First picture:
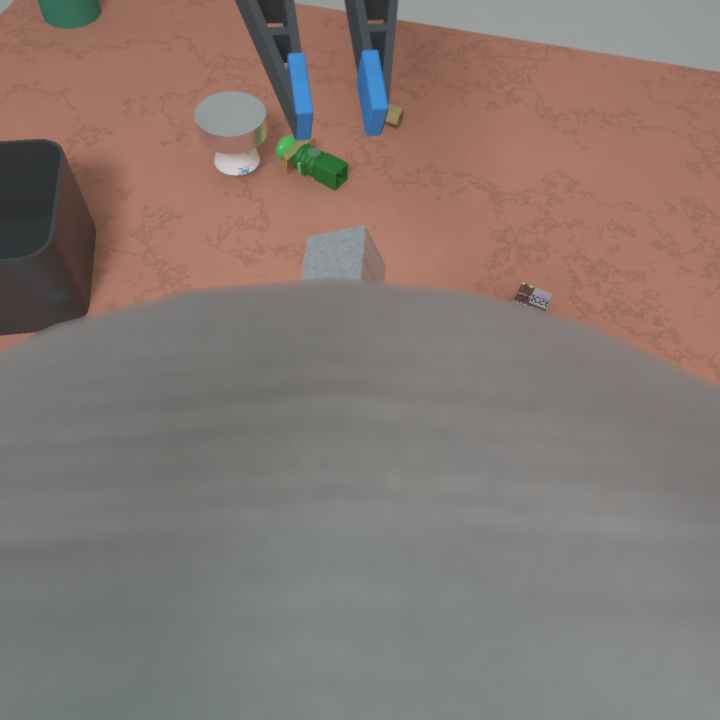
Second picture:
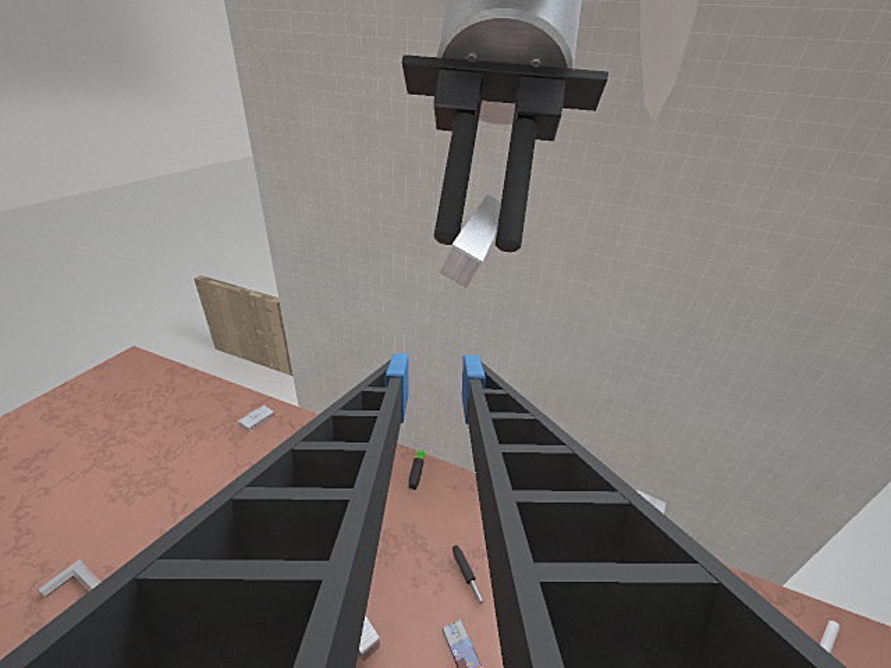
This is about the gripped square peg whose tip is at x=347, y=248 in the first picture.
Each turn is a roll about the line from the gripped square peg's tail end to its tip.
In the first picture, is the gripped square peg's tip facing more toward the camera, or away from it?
away

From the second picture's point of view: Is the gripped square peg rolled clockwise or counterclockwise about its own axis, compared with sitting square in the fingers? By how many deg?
clockwise, 22.4 degrees

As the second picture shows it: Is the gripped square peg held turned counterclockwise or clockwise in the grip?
clockwise

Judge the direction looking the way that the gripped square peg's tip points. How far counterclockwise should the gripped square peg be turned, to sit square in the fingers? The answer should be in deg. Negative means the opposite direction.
-22.4

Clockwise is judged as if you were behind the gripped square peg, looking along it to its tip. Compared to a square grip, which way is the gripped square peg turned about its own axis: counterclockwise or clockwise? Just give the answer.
counterclockwise
